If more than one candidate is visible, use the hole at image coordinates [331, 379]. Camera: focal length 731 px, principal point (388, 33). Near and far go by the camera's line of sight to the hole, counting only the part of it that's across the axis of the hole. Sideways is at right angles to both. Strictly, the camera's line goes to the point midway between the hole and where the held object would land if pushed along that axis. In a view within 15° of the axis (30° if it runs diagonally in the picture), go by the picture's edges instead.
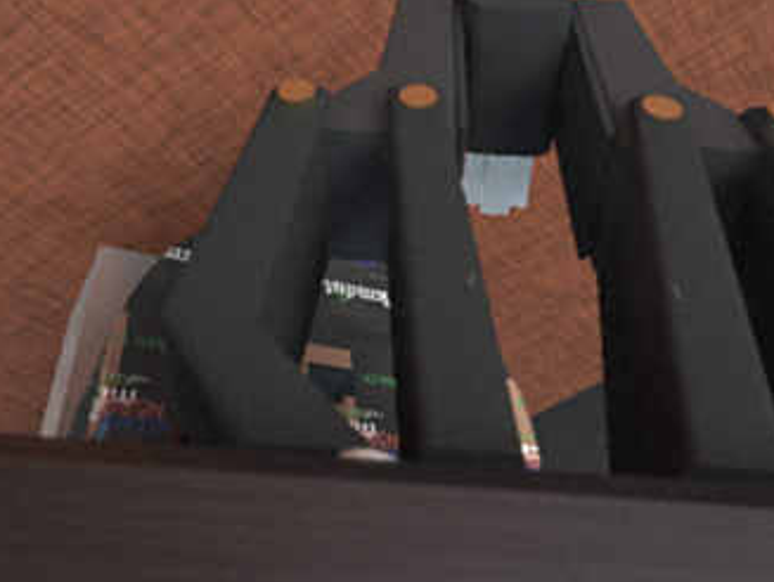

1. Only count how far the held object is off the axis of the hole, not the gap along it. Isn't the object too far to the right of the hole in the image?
Yes

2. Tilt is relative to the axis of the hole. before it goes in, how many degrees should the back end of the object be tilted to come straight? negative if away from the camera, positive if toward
-16°

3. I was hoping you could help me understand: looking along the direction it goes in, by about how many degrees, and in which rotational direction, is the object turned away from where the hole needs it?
12° clockwise

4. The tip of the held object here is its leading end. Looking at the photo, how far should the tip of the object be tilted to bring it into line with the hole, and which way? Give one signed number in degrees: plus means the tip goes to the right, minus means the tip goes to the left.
-21°

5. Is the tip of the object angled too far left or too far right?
Too far right

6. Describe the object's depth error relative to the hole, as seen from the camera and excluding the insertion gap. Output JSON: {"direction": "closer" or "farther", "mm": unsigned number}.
{"direction": "closer", "mm": 5}

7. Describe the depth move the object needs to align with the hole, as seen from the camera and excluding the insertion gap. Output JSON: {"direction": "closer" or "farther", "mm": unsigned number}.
{"direction": "farther", "mm": 5}
